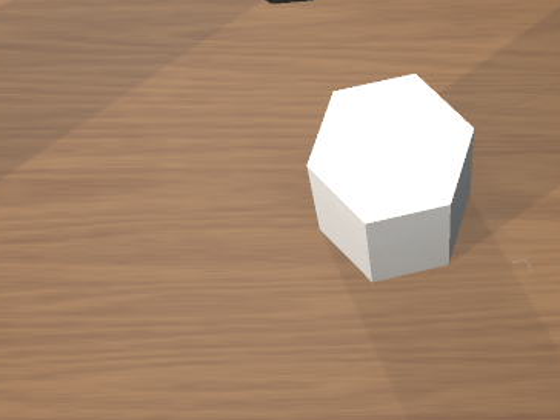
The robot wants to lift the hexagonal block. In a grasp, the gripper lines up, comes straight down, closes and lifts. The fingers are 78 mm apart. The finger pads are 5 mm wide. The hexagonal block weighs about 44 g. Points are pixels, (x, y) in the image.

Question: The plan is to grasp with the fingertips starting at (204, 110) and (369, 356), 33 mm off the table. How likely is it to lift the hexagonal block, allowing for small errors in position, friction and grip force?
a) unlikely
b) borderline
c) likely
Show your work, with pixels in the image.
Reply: Way in: clear.
Between the pads: nothing. They close 9 mm to the side of it.
Answer: a
